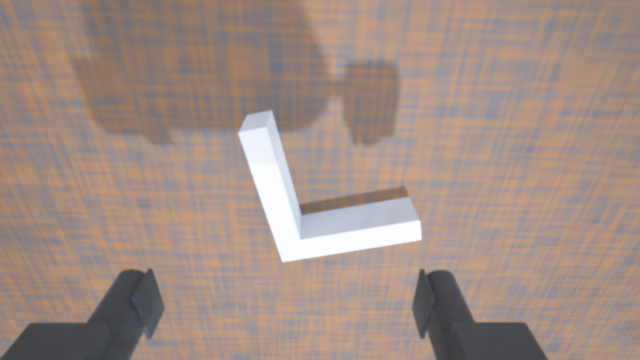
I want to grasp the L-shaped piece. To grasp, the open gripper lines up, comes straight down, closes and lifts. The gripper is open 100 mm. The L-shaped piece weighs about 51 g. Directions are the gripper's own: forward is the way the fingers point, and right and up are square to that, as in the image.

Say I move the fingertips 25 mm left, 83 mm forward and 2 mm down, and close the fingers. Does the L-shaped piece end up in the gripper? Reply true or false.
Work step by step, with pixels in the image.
Open fingertips: (172, 182) and (338, 183)
Their height above the table: 6 mm
Way in: clear.
The fingers overlap it by 19 mm from their tips.
Width at the pads: 19 mm
Once gripped, the pads press on it head-on.
Weight: about 51 g
Center of mass: (315, 207), 25 mm horizontally from the middle of where it's gripped
The pads can hold that.
Answer: true

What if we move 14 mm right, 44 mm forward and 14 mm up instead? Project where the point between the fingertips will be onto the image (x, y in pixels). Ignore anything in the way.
(322, 197)

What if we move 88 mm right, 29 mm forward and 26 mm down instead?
(467, 281)

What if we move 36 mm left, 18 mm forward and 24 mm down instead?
(216, 294)

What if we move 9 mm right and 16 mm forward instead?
(310, 260)

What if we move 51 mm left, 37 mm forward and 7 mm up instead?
(185, 217)

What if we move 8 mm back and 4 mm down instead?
(287, 313)

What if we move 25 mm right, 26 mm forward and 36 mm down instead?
(343, 297)

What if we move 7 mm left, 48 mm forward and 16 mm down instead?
(282, 240)
